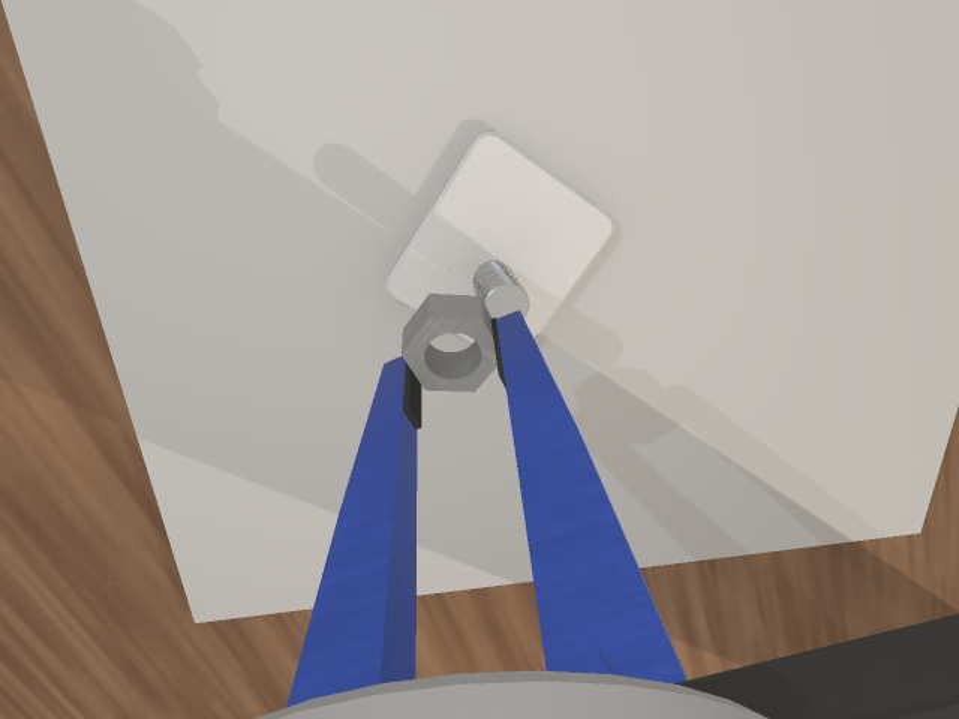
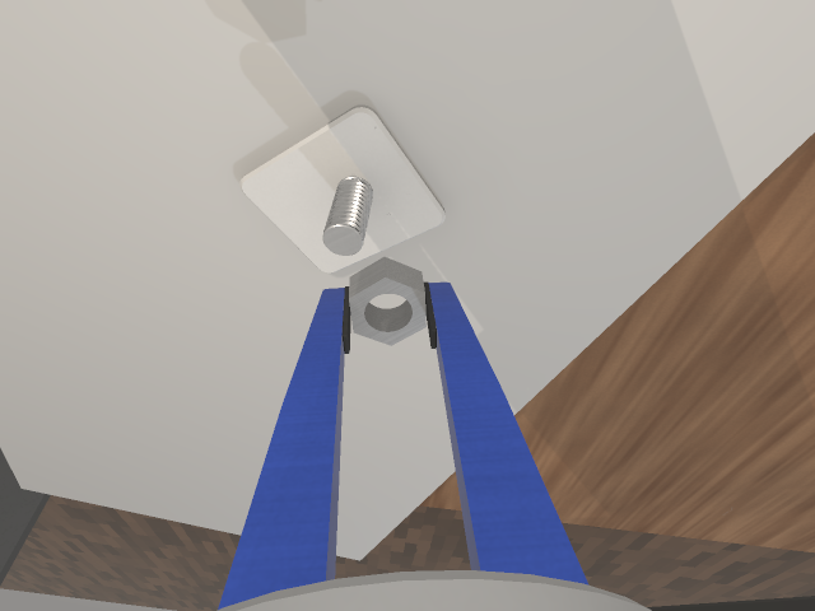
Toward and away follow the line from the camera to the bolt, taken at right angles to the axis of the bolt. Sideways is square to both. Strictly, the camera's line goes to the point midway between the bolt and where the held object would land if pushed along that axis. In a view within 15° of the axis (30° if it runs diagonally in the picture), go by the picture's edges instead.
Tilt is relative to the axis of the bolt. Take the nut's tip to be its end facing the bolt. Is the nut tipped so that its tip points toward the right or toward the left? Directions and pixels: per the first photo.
Its tip points toward the right.

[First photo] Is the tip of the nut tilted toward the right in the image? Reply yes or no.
yes

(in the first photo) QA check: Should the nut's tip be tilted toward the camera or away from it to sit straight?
The tip should be tilted 11° away from the camera.

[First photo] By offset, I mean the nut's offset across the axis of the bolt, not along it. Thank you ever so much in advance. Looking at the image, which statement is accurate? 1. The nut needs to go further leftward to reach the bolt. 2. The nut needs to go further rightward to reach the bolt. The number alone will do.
2
